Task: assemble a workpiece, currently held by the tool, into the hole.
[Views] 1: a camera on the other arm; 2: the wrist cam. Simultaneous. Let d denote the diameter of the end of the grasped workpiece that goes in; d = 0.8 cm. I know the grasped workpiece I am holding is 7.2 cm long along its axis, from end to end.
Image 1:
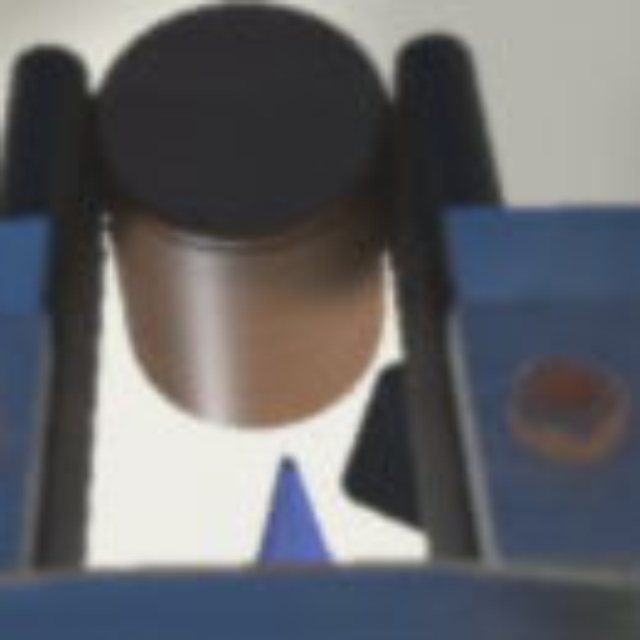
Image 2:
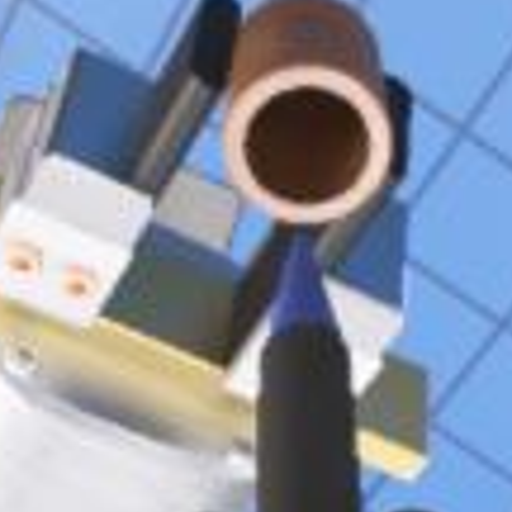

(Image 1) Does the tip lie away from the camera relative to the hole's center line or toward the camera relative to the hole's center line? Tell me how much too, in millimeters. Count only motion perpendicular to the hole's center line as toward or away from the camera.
Away, 1.4 mm
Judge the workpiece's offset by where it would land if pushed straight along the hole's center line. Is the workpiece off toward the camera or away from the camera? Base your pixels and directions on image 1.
away from the camera
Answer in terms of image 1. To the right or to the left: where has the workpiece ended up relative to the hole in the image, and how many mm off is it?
To the right, 1.9 mm
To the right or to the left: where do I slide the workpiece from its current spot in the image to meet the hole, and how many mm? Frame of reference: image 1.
To the left, 1.9 mm
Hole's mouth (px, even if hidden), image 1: (254, 314)
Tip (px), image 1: (287, 462)
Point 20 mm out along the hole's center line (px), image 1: (264, 432)
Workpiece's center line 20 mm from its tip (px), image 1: (292, 552)
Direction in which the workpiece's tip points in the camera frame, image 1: [-0.07, -0.66, -0.75]
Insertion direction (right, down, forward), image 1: [-0.07, -0.66, -0.75]
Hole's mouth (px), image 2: (307, 147)
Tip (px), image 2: (301, 241)
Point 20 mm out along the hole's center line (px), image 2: (309, 221)
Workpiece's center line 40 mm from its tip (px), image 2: (307, 457)
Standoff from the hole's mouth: 29.0 mm
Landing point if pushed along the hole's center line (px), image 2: (299, 129)
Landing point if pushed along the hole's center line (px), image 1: (278, 296)
